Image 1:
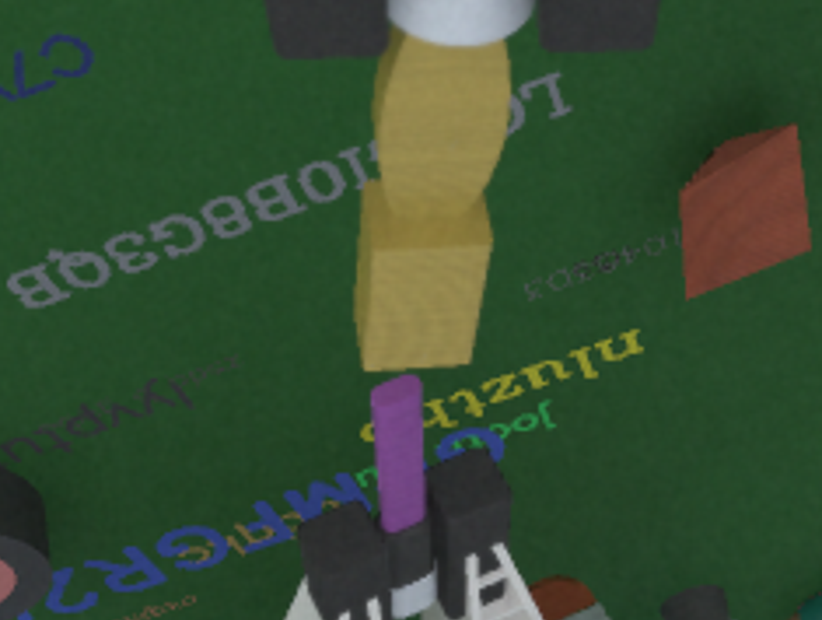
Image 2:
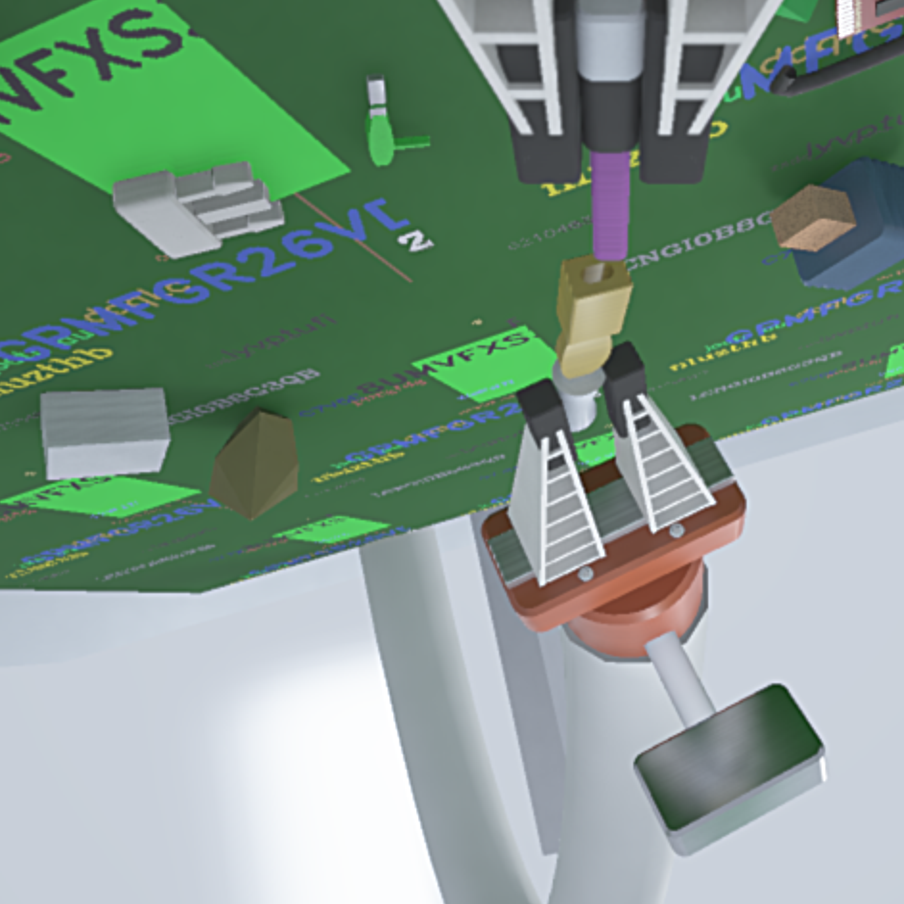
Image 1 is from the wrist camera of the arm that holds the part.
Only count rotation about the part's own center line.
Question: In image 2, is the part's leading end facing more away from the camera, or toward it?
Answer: toward

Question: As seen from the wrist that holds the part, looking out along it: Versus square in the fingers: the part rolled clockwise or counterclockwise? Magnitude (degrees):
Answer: 8° counterclockwise
